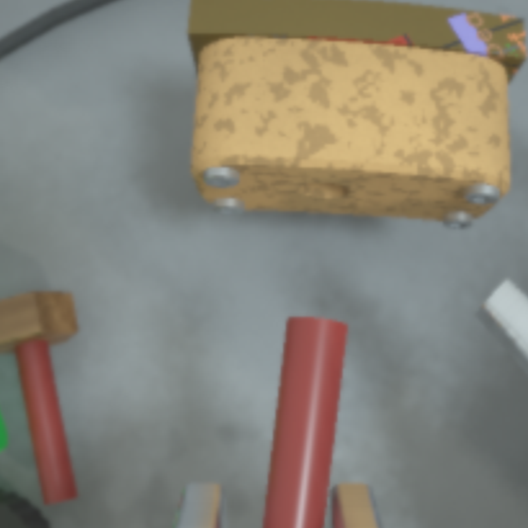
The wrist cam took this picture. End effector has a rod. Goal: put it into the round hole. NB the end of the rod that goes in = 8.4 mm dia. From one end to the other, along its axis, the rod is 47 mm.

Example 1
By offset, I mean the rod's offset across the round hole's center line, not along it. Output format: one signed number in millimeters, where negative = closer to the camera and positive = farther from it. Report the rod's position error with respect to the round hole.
-25.0
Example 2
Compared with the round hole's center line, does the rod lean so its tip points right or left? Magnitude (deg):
Right, 4.2°
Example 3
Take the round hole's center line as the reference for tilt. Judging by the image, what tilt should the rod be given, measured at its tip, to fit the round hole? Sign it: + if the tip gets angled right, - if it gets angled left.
-4.2°
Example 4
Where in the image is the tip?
(317, 322)
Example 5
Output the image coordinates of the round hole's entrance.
(323, 190)
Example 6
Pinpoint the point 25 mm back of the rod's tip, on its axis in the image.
(295, 505)
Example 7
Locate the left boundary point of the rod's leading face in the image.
(286, 318)
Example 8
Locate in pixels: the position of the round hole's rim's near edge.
(324, 182)
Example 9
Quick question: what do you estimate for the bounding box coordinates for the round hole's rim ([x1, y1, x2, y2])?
[298, 182, 349, 197]
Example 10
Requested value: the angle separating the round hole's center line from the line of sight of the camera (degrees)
72.4°
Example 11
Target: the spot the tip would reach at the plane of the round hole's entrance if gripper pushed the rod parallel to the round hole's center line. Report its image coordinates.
(324, 138)
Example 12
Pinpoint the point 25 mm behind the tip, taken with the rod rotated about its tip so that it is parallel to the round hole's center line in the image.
(309, 506)
